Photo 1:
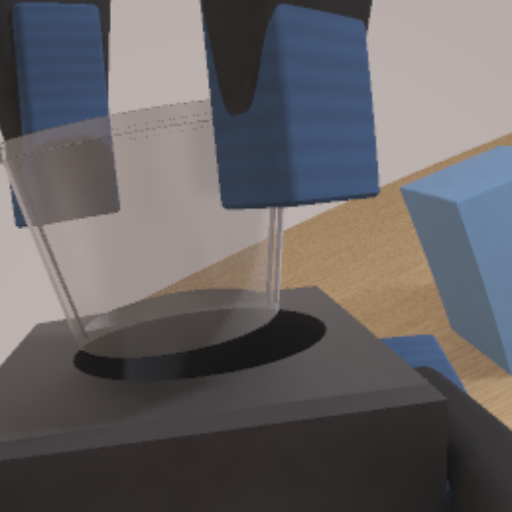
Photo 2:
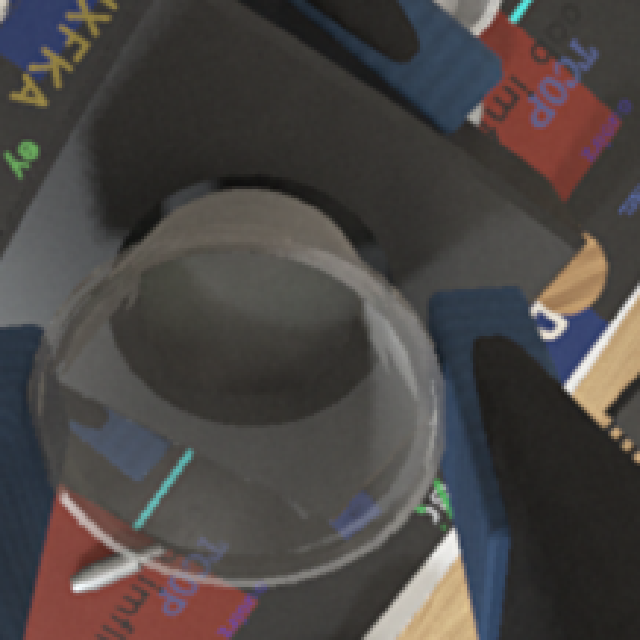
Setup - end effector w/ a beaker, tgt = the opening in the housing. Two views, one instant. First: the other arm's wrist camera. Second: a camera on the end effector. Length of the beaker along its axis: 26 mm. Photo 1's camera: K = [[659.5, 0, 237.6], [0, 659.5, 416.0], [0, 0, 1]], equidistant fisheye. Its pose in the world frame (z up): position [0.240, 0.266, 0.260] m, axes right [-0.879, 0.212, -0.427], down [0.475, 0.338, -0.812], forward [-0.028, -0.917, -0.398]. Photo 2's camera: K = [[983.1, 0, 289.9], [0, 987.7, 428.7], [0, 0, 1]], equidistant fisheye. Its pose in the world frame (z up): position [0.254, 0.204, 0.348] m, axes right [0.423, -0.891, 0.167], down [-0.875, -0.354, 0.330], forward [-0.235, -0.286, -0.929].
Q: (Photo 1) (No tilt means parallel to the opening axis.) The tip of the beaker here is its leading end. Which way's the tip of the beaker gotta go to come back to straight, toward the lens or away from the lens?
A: Toward
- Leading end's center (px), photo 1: (176, 321)
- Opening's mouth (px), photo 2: (251, 309)
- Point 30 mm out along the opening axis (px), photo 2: (245, 472)
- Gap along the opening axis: 3.2 mm
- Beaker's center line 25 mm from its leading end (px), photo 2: (236, 421)
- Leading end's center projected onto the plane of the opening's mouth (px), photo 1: (180, 344)
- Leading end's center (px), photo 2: (247, 299)
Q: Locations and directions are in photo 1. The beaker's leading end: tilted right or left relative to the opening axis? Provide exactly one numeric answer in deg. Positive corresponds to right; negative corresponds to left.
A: +1.9
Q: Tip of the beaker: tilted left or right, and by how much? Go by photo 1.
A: Right by 1.9°
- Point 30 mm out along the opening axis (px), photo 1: (170, 114)
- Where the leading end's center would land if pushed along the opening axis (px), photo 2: (248, 285)
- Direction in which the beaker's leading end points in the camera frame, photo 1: [0.14, 0.90, 0.41]
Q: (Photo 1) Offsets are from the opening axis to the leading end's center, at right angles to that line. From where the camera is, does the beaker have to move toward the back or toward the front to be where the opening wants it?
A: back
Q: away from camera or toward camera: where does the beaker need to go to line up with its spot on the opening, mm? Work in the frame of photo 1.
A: away from camera, 2.0 mm
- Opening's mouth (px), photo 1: (198, 338)
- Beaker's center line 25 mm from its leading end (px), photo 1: (144, 130)
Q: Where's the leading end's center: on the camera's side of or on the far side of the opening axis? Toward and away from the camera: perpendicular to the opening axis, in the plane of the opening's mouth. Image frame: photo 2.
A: Camera's side
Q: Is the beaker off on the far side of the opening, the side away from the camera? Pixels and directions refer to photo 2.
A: No
